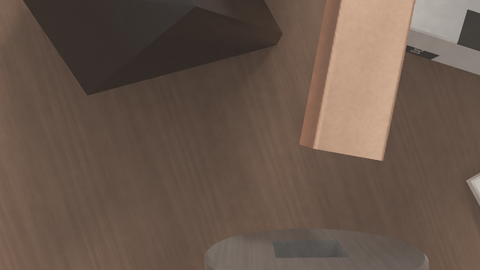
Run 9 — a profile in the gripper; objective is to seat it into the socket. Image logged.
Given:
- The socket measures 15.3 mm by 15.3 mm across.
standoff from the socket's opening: 21.3 mm
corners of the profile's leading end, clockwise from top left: (298, 144), (361, 155), (384, 161), (313, 148)
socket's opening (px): (308, 248)
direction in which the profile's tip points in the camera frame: [-0.18, 0.98, 0.09]
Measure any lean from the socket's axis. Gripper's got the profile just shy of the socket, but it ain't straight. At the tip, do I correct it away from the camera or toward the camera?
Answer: Away
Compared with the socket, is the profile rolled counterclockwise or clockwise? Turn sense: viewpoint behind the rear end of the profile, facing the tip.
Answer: counterclockwise
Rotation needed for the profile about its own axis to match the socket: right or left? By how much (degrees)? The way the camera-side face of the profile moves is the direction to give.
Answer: left, 6°
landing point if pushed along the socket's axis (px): (338, 249)
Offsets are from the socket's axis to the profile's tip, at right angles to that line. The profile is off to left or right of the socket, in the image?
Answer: Right
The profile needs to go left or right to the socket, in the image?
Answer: Left
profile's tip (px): (338, 152)
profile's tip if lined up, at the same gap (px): (308, 152)
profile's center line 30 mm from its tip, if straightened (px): (339, 9)
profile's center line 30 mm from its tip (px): (366, 12)
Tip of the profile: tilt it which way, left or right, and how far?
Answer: 11° to the right
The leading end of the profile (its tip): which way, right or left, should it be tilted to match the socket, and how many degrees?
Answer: Right, 11°
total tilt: 11°
